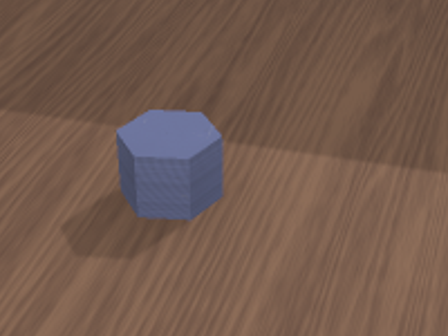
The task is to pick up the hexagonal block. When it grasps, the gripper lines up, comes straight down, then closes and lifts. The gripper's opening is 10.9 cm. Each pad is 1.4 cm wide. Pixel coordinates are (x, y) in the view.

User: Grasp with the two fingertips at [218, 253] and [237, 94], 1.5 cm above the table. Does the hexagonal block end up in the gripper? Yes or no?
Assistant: No
